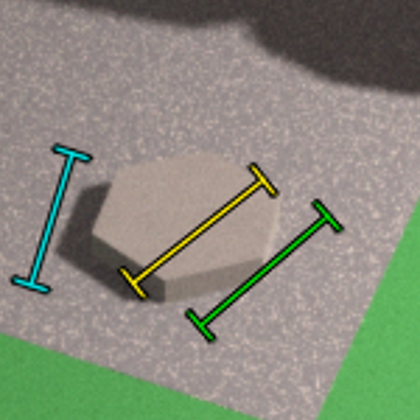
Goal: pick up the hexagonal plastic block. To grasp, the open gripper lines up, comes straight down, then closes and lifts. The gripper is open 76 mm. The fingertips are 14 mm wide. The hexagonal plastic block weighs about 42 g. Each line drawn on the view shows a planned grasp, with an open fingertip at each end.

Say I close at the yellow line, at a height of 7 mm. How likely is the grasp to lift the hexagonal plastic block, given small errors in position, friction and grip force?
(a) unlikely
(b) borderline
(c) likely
c
